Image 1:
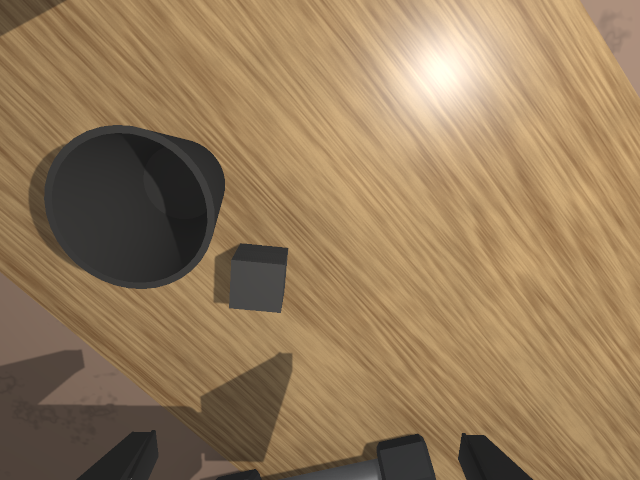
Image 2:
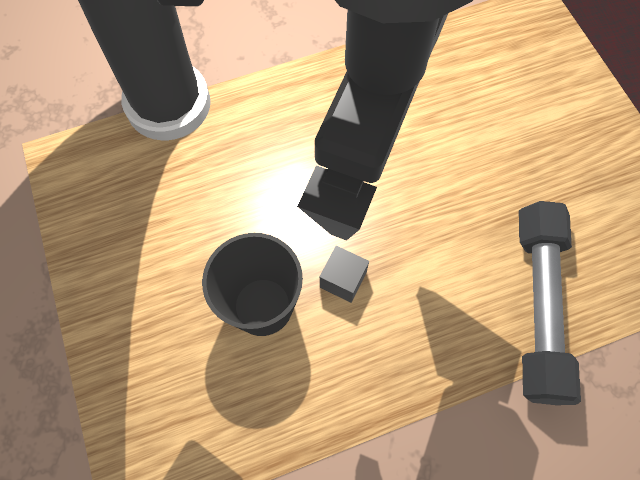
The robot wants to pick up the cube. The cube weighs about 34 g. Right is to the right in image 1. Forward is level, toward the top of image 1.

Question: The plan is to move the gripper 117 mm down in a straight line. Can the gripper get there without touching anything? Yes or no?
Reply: Yes
